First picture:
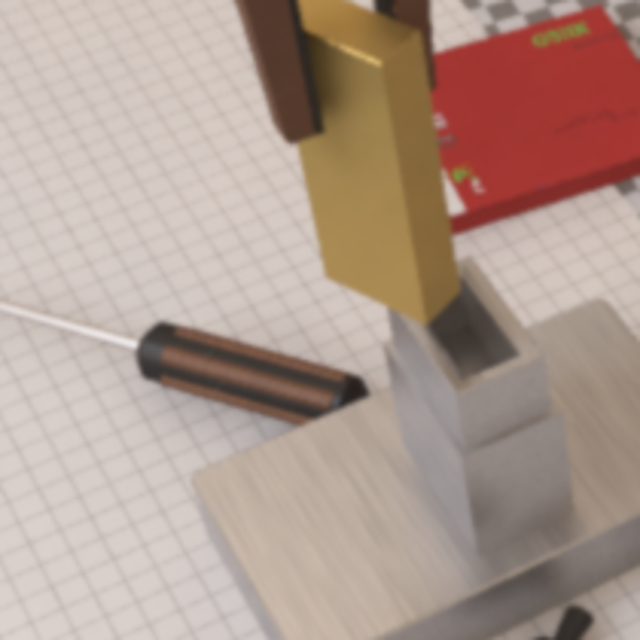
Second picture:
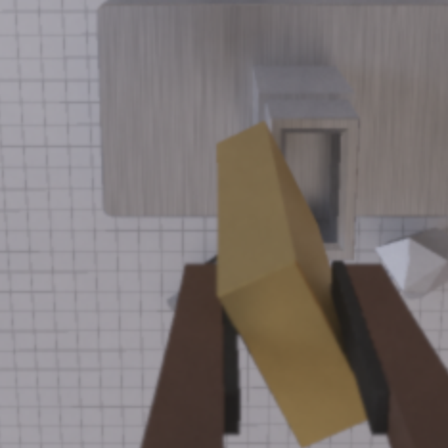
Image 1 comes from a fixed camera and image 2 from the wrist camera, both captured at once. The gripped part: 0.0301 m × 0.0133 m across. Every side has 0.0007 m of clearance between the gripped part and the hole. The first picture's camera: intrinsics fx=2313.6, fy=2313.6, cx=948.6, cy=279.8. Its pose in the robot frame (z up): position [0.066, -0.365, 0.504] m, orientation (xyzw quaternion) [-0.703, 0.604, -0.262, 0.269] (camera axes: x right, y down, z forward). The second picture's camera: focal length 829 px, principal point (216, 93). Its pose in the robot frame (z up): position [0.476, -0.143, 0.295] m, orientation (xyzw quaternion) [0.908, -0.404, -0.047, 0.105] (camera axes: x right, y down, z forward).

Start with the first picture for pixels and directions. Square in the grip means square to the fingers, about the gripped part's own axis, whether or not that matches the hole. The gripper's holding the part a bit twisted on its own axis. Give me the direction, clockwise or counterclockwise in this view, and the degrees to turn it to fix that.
Clockwise, 27°

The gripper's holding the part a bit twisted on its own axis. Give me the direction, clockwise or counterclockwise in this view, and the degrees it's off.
Counterclockwise, 27°

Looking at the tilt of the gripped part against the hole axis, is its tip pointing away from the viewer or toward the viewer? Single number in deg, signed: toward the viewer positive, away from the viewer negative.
0

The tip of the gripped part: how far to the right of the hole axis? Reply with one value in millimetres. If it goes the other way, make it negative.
-14.9

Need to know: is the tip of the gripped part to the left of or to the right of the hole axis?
Left

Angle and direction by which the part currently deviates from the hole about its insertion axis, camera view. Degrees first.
27° counterclockwise

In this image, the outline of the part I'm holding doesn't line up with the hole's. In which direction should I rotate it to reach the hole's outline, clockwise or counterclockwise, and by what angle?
Clockwise, 27°.

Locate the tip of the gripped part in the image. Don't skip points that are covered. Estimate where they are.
(393, 285)

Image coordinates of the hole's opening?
(463, 321)

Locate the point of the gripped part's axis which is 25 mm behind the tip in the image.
(379, 210)

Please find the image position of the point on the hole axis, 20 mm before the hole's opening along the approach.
(454, 265)

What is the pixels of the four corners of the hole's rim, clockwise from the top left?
(407, 293), (461, 271), (519, 350), (464, 374)

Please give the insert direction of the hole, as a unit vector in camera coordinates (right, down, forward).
[-0.04, 0.69, 0.72]

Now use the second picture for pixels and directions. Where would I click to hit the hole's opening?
(313, 190)

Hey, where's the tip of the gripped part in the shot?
(267, 183)

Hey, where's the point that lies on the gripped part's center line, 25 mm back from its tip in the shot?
(274, 220)

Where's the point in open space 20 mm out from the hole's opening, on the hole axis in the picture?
(322, 218)

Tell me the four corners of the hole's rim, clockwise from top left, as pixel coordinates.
(287, 134), (342, 134), (338, 245), (284, 245)

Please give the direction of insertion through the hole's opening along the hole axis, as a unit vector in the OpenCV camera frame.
[0.00, -0.23, 0.97]

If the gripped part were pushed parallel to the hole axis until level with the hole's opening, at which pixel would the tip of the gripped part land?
(264, 165)

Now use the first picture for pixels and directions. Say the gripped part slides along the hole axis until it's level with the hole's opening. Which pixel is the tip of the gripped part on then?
(400, 324)

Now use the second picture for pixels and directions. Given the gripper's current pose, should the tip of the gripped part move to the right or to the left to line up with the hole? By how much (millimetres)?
11.0 mm right

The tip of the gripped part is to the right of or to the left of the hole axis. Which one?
Left

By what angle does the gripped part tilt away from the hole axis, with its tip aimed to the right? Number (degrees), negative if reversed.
0
